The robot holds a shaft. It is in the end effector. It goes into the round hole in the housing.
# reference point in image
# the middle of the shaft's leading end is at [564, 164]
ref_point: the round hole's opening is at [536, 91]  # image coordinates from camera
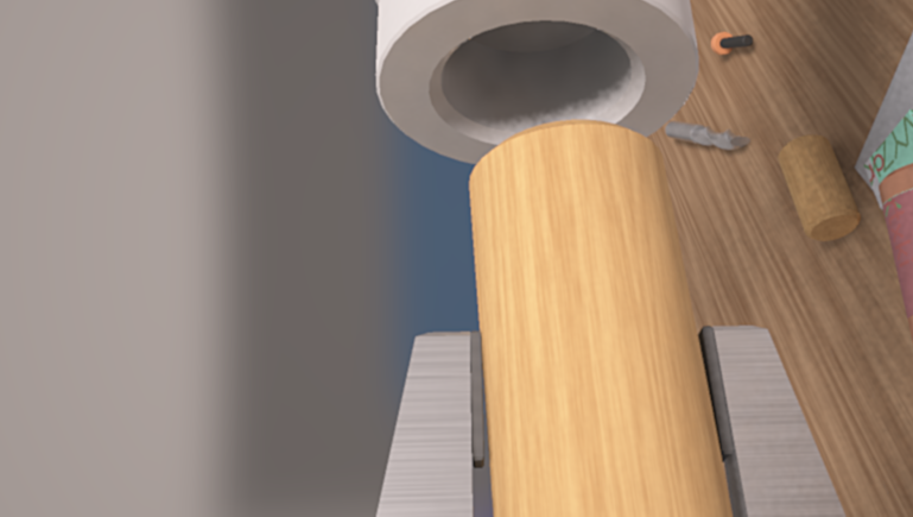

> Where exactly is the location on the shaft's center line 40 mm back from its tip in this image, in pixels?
[607, 492]

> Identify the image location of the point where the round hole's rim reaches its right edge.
[632, 83]

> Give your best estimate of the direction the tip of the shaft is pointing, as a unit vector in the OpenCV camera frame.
[-0.07, -0.90, 0.43]

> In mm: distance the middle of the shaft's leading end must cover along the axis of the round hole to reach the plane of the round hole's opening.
9 mm

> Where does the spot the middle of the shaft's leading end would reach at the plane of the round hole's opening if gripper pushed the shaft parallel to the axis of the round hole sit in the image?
[559, 103]

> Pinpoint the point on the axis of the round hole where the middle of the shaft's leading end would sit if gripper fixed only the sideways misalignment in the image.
[540, 154]

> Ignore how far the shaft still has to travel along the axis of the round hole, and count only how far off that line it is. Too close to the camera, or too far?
Too far.

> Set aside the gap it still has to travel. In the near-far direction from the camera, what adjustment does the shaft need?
Move it nearer the camera.
